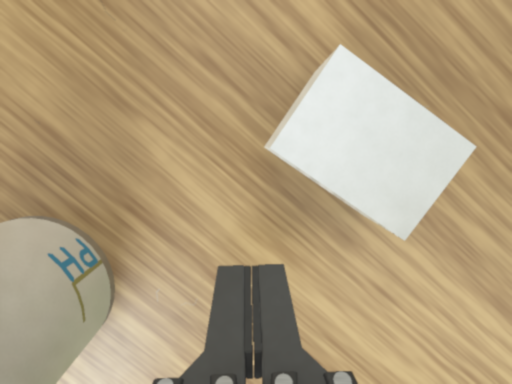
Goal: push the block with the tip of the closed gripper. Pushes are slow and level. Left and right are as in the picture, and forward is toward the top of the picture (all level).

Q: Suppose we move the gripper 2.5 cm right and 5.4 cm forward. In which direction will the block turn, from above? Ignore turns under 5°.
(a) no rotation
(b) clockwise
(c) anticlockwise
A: b

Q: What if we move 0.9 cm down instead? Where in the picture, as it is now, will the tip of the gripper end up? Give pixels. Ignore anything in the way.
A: (251, 271)

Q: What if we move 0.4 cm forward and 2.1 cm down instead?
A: (250, 251)
